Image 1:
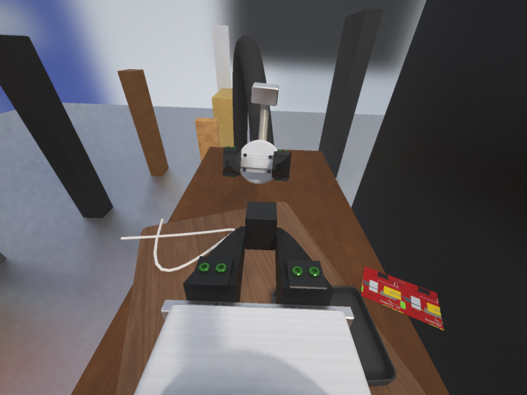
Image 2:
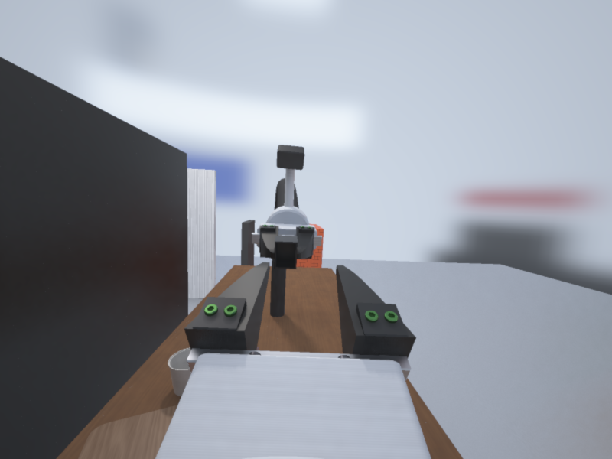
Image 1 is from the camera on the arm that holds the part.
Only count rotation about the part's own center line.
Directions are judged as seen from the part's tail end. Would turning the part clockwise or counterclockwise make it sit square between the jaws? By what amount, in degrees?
0 deg
